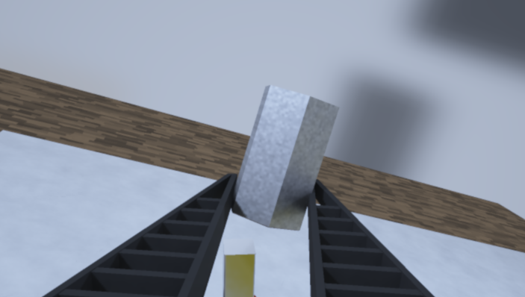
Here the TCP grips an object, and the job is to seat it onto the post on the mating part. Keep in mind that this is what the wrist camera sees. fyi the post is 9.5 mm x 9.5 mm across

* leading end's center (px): (263, 217)
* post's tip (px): (239, 246)
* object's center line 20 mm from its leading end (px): (284, 151)
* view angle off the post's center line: 60°
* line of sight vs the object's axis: 78°
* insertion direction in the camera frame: [-0.05, 0.94, 0.34]
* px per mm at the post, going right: 3.2
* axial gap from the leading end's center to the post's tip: 12.4 mm
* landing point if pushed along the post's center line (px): (262, 253)
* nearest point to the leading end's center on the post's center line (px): (239, 210)
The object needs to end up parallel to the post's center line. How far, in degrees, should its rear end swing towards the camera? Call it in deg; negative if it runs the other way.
14
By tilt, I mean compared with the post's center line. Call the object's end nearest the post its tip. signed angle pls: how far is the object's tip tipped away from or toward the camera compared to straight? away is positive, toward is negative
-14°
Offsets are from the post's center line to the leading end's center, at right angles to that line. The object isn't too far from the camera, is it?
No, it isn't.
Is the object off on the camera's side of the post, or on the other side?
the camera's side
